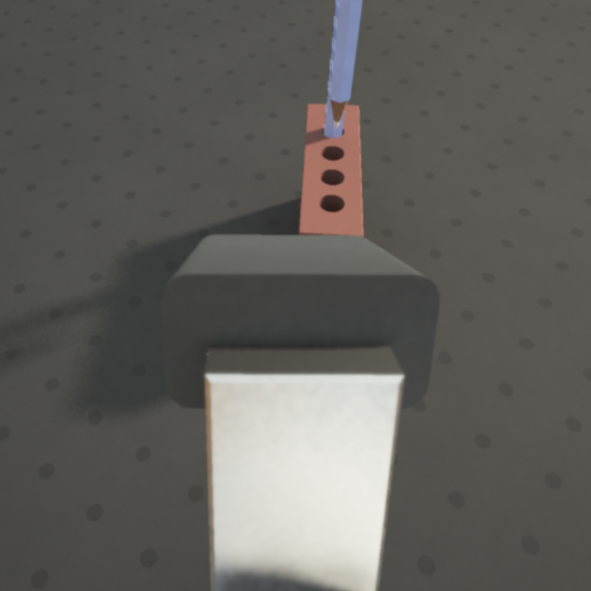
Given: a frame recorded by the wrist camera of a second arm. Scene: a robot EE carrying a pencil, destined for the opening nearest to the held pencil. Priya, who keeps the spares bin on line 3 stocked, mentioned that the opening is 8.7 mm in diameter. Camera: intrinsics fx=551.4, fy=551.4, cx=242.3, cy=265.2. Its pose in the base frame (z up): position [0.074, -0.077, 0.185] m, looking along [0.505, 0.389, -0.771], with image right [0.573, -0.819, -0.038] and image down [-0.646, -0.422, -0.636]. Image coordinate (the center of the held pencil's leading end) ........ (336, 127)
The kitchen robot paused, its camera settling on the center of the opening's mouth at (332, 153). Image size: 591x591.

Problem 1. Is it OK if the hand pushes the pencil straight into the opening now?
Yes. It's lined up and straight, so slide it straight in.
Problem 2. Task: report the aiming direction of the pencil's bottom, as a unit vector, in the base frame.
[0.00, 0.00, -1.00]
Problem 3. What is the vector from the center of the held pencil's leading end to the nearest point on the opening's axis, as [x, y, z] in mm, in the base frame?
[-0.2, 0.2, 0.0]
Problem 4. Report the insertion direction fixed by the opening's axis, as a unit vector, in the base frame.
[0.00, 0.00, -1.00]
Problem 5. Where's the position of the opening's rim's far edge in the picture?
(333, 145)
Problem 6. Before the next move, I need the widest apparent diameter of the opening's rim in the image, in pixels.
23 px
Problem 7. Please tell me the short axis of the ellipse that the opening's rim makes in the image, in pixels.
15 px
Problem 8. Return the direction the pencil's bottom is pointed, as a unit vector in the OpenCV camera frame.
[0.04, 0.64, 0.77]
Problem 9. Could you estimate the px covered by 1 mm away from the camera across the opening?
1.7
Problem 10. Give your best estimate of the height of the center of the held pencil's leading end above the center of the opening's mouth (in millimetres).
11 mm
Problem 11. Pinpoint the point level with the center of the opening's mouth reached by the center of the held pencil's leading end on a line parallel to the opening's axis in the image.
(333, 153)
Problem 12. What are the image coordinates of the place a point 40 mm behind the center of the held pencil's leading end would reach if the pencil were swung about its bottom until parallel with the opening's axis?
(348, 17)
